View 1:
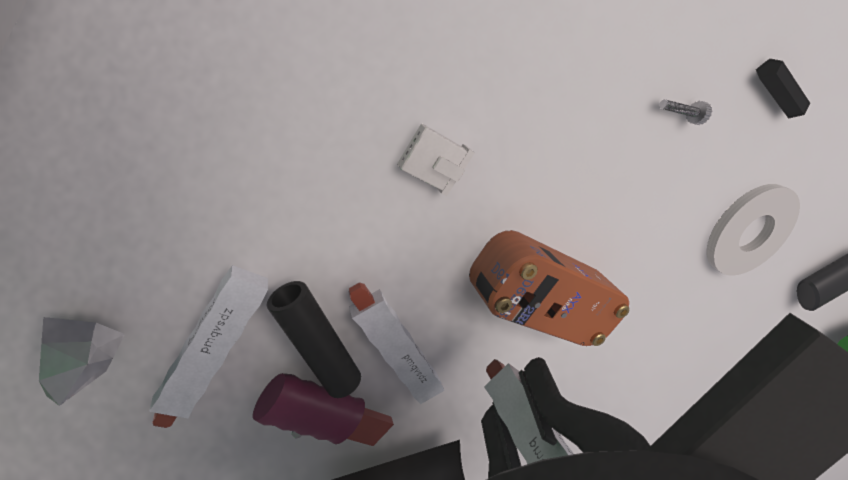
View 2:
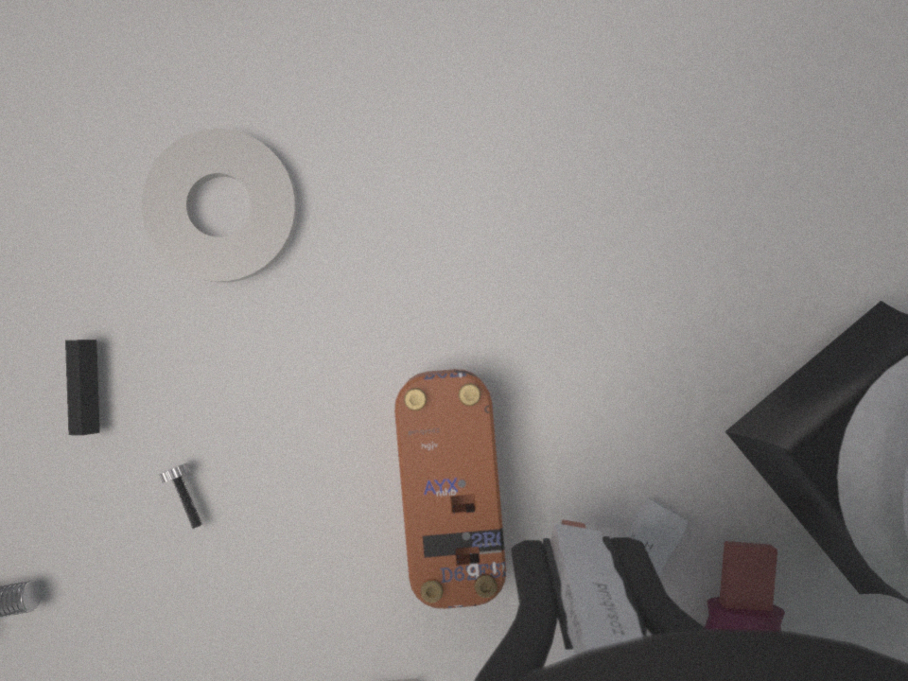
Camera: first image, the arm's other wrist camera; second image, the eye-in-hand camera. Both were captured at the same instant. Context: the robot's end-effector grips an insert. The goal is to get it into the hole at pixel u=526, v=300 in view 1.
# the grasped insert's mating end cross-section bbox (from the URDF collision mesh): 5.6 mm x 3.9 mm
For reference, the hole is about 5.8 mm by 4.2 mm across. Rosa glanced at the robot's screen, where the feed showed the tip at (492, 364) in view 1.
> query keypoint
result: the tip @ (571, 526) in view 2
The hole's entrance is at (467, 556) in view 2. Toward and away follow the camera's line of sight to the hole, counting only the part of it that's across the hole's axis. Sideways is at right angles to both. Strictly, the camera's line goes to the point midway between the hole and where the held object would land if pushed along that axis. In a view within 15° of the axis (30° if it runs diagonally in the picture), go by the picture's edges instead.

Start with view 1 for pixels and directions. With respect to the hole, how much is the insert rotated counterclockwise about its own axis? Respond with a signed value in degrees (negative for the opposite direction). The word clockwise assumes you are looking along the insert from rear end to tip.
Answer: -14
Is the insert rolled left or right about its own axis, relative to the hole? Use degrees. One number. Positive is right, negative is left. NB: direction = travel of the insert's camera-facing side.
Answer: +14
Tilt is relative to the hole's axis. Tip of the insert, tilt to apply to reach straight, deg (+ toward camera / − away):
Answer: 7°
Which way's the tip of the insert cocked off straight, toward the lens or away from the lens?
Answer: Away
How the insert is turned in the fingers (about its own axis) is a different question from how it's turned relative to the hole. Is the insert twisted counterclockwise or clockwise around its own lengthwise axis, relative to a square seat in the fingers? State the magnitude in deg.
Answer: Clockwise, 10°
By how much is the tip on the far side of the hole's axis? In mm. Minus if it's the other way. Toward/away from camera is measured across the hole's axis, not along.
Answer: +16.7
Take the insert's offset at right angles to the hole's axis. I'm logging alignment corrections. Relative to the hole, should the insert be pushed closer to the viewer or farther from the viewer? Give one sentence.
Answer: It should be pushed closer to the viewer.
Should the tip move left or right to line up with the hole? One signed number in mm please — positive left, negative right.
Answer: -20.6
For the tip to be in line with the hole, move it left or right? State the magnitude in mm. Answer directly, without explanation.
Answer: Right, 20.6 mm
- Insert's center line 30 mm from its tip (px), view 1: (534, 432)
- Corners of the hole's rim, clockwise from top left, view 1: (526, 291), (535, 295), (525, 309), (516, 306)
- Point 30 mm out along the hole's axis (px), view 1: (581, 369)
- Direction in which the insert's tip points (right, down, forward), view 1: [-0.25, -0.39, 0.88]
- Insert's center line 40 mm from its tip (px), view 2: (599, 616)
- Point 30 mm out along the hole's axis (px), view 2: (473, 609)
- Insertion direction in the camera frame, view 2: [-0.02, -0.01, 1.00]
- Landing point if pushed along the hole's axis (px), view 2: (570, 525)
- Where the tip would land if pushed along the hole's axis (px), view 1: (492, 363)
